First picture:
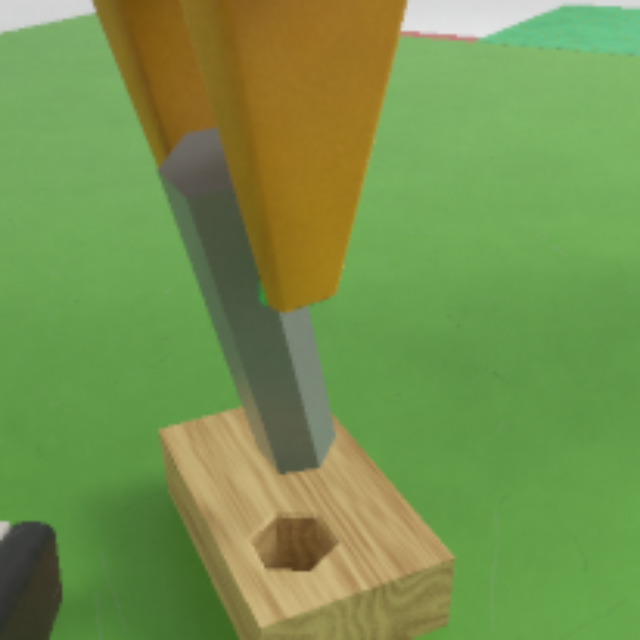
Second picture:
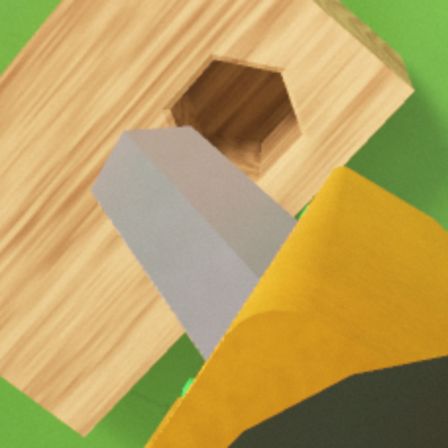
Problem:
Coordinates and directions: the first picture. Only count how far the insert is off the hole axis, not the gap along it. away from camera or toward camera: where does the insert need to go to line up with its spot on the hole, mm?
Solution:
toward camera, 10 mm
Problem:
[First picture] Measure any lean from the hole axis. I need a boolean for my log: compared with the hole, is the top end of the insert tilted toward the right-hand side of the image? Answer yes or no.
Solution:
no
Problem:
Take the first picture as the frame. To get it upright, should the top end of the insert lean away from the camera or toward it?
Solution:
away
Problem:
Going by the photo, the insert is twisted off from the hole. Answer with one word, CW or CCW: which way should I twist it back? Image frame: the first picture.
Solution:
CW
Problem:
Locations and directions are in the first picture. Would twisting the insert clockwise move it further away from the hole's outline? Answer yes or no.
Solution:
No
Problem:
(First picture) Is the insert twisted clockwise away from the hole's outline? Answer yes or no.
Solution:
No
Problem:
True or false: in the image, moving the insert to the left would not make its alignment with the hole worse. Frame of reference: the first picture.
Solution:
True
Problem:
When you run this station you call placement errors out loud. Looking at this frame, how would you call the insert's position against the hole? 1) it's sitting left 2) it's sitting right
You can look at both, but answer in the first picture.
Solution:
2
